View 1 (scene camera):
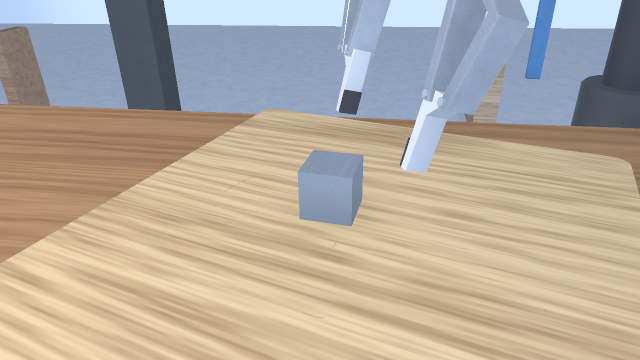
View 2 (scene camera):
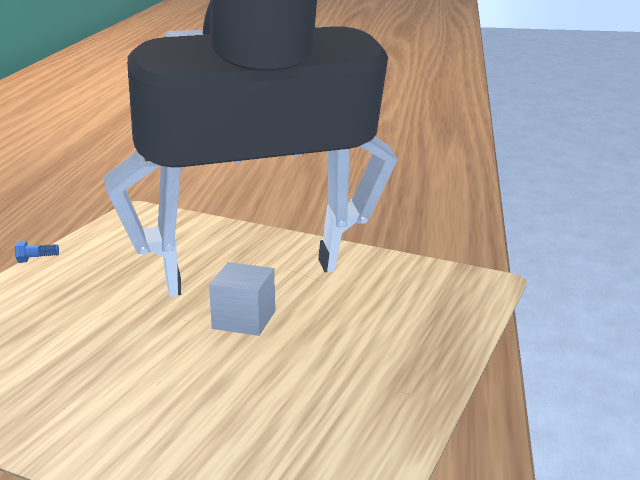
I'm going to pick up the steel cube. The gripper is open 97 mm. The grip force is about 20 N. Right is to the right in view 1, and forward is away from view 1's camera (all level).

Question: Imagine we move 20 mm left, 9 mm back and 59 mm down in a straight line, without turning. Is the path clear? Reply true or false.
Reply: false
